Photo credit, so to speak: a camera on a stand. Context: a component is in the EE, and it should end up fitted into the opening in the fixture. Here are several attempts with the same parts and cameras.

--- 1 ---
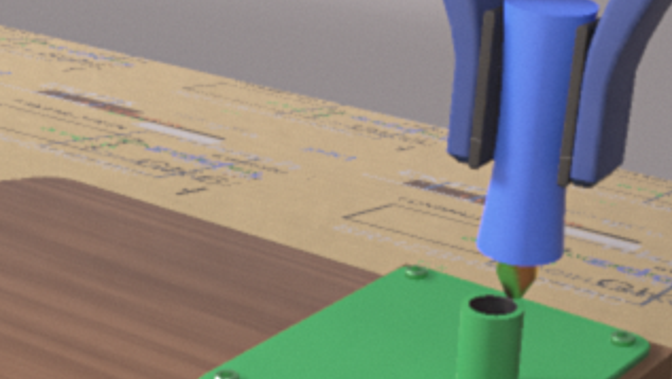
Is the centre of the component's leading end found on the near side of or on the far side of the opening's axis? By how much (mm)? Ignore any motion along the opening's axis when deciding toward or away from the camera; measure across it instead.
Far side, 1.0 mm

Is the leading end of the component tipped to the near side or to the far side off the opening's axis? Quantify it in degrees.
0 degrees

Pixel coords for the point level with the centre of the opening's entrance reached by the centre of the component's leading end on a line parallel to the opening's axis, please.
(513, 304)

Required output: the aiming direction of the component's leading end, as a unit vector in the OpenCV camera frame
[-0.06, 0.88, 0.47]

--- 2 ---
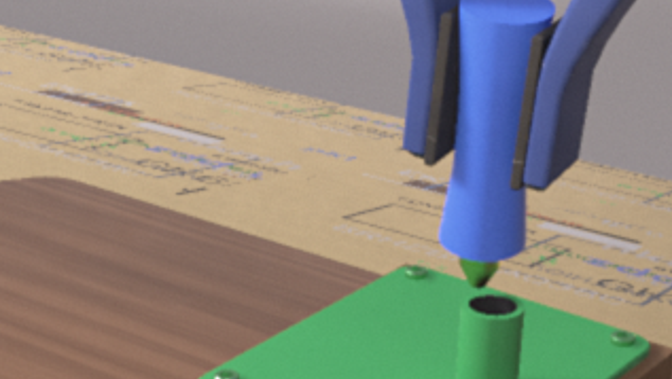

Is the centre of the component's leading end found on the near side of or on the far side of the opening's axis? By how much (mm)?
Far side, 3.0 mm

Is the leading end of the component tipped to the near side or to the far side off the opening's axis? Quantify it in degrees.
Far side, 7 degrees

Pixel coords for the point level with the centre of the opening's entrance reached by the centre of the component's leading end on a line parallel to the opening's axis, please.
(476, 297)

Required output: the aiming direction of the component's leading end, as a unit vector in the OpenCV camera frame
[-0.04, 0.82, 0.57]

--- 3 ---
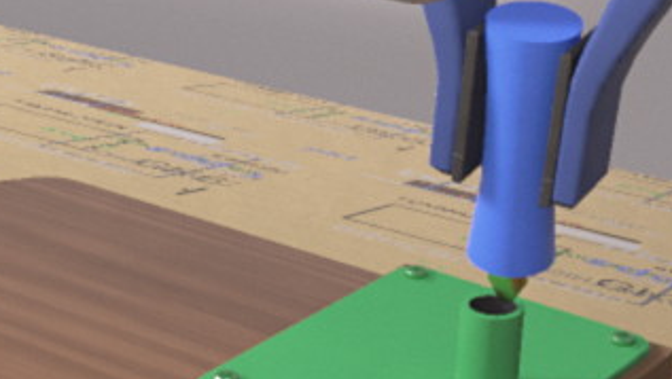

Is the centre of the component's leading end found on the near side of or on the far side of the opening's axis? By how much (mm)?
Near side, 0.1 mm

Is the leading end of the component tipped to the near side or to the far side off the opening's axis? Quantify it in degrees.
Far side, 9 degrees

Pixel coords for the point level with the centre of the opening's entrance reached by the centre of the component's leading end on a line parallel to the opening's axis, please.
(505, 306)

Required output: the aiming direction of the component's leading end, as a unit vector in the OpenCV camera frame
[-0.02, 0.80, 0.60]

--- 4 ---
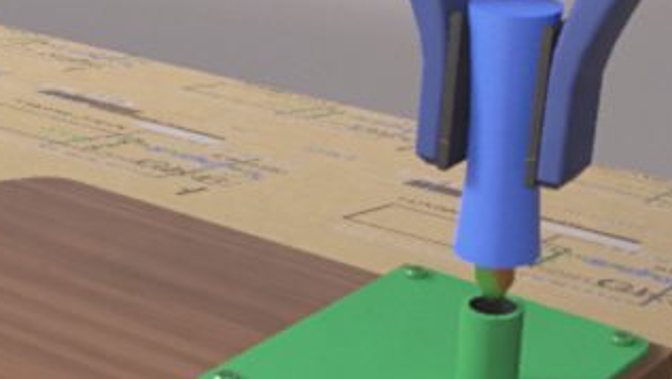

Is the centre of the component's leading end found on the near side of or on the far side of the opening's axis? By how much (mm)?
Near side, 0.3 mm

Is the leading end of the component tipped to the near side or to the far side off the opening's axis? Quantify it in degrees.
0 degrees

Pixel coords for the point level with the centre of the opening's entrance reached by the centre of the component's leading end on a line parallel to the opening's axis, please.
(492, 306)

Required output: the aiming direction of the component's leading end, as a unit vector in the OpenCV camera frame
[-0.02, 0.89, 0.46]

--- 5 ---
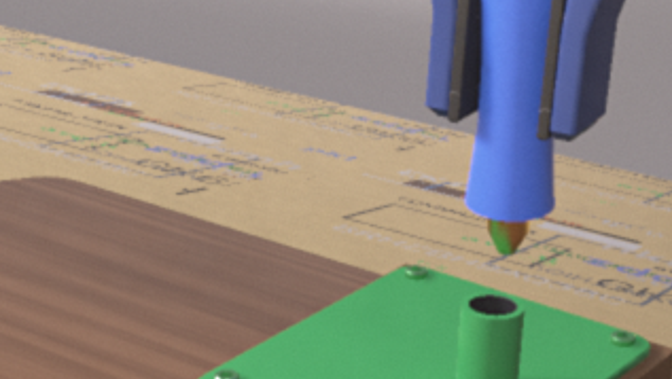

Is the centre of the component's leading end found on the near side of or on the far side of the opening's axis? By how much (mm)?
Near side, 0.4 mm

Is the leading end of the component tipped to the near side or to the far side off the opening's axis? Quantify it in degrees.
Far side, 3 degrees

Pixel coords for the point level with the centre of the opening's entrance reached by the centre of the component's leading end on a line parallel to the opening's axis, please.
(501, 306)

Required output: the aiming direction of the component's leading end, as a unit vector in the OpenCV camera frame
[-0.01, 0.87, 0.50]

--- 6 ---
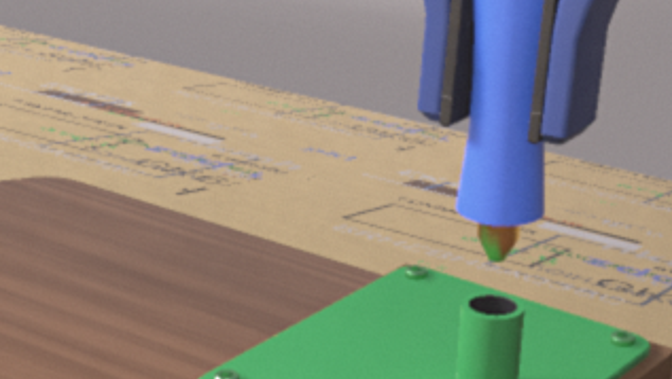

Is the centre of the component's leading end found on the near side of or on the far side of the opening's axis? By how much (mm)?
0.0 mm

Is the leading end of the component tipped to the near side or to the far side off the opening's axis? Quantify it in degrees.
0 degrees

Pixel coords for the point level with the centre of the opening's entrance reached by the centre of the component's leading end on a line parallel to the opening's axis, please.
(492, 305)

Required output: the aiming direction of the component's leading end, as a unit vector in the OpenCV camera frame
[-0.02, 0.89, 0.46]

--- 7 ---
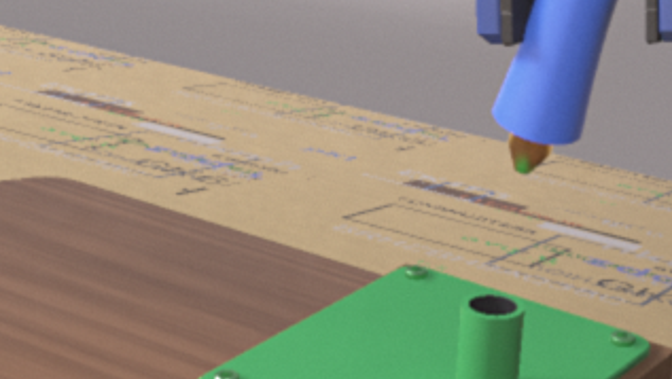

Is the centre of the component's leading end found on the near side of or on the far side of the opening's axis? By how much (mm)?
Near side, 1.6 mm

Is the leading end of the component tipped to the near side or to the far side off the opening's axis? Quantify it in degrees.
Far side, 7 degrees

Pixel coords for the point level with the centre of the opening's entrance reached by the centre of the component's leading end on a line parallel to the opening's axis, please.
(510, 310)

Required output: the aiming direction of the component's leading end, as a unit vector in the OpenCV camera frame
[-0.20, 0.79, 0.58]

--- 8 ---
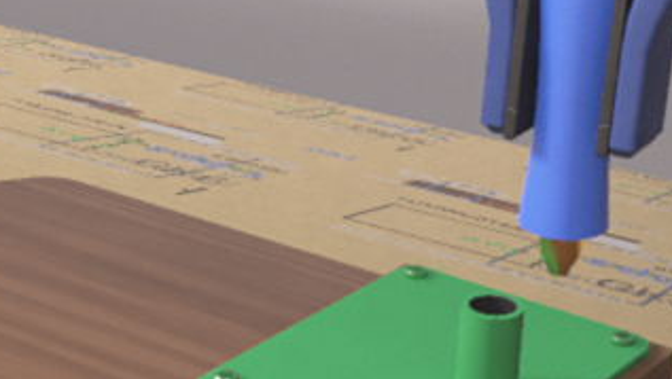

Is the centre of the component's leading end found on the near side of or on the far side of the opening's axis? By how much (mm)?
Near side, 5.1 mm

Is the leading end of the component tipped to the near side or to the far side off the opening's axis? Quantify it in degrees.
0 degrees

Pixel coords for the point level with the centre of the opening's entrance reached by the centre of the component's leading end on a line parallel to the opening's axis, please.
(553, 322)

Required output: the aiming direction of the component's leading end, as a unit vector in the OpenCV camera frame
[-0.02, 0.89, 0.46]
